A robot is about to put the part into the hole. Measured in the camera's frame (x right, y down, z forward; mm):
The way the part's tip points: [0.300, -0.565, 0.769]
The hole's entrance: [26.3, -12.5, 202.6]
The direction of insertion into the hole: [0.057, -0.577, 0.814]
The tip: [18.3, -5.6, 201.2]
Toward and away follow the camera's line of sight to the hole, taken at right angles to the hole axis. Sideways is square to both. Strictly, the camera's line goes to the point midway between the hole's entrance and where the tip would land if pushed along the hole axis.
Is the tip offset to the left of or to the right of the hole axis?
Left
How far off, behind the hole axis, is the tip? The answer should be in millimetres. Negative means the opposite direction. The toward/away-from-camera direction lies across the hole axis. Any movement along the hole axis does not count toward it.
3.9
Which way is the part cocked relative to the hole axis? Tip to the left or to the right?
Right
